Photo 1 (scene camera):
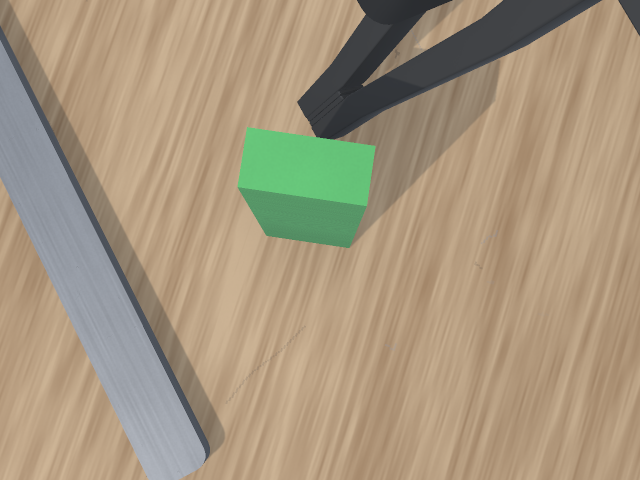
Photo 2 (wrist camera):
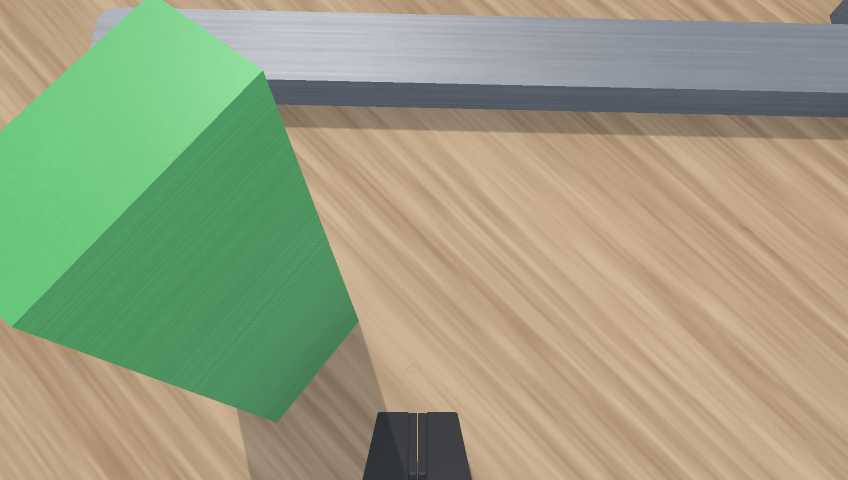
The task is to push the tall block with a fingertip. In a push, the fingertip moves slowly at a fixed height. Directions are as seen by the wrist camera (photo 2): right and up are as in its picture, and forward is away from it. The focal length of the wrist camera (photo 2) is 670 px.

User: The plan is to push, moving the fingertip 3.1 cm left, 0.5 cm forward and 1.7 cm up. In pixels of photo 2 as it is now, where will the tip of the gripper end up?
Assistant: (292, 365)

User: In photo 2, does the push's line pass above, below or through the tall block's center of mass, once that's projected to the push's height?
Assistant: Below it

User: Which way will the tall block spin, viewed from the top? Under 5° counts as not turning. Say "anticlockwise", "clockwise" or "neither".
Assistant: clockwise

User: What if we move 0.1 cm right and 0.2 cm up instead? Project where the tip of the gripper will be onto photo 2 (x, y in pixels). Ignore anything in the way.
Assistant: (423, 430)
